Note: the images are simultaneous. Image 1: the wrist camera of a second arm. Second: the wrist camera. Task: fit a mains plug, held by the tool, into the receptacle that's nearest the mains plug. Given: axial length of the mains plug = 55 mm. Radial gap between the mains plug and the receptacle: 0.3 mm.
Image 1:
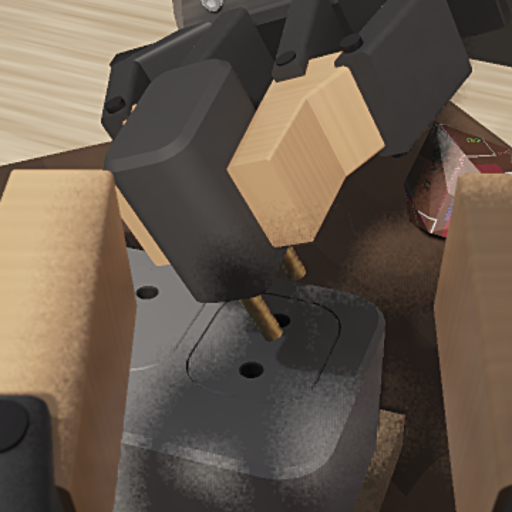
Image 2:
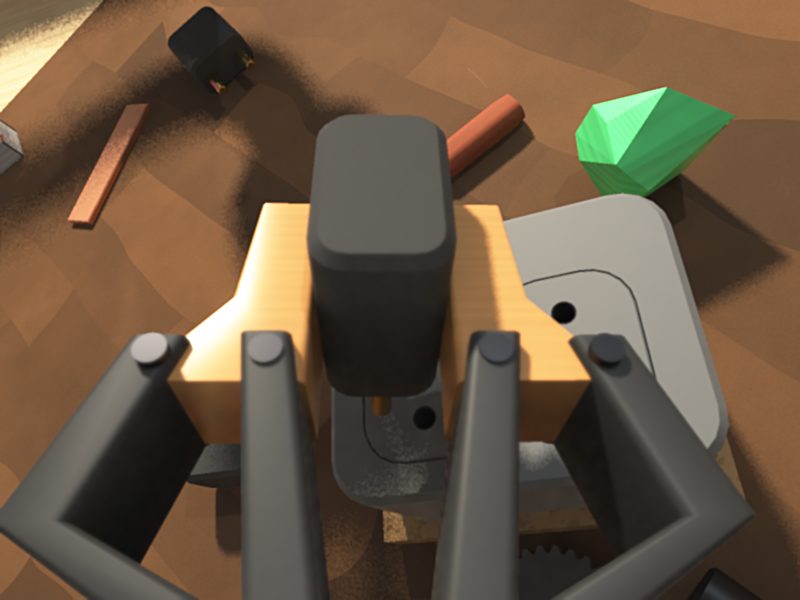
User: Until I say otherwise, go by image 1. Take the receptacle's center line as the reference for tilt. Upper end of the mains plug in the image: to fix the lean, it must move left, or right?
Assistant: right

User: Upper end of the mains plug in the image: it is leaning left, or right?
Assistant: left

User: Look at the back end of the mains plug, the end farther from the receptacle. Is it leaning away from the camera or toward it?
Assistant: Toward it

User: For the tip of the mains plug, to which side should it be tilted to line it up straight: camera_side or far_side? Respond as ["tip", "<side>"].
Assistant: ["tip", "camera_side"]

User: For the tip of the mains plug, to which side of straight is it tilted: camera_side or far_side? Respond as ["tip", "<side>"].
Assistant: ["tip", "far_side"]

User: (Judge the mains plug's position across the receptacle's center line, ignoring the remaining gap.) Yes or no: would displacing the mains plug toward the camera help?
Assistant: No

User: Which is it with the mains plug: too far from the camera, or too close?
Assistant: Too close to the camera, 1.1 mm.

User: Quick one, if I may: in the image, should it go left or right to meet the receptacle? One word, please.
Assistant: left

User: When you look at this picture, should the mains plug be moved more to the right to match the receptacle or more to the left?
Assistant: left

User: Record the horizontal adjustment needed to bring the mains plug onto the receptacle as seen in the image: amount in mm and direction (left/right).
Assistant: 5.0 mm left
